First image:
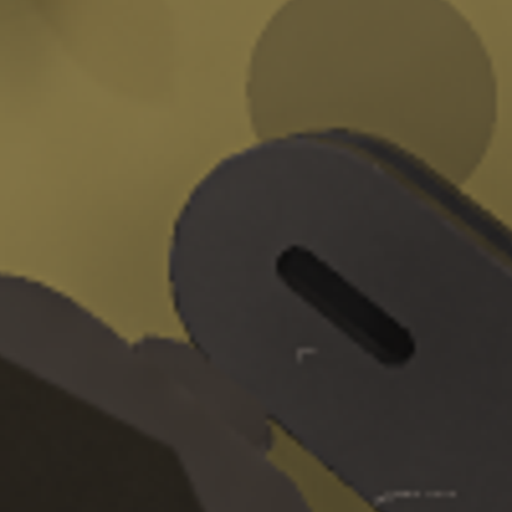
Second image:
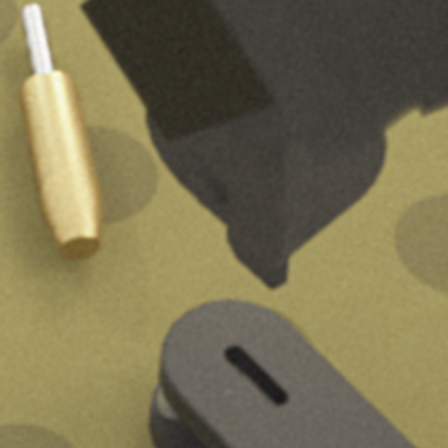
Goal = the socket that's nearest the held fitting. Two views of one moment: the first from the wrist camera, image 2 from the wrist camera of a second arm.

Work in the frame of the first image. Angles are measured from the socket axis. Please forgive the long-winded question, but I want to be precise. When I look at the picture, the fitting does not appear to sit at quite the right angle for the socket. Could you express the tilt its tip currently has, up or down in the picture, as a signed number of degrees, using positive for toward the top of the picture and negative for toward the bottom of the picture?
+7°
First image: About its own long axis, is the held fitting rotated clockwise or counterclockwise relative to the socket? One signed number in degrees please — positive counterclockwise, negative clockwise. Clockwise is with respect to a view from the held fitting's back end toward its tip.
2
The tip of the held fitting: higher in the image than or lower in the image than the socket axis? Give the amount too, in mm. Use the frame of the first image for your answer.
Lower, 1.9 mm
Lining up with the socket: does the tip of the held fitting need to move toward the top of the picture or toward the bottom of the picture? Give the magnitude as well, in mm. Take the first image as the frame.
Up, 1.9 mm
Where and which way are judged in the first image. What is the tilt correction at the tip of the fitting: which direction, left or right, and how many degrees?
Left, 6°
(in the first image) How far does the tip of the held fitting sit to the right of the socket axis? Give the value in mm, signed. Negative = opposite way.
-3.7
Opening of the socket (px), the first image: (344, 306)
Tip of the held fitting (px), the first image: (220, 380)
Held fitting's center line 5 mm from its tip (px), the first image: (194, 402)
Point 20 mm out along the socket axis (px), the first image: (293, 343)
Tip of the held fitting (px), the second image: (255, 270)
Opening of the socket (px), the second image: (255, 375)
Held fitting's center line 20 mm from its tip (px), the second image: (261, 182)
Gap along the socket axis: 25.5 mm
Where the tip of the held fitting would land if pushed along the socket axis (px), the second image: (227, 380)
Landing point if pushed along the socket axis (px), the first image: (295, 328)
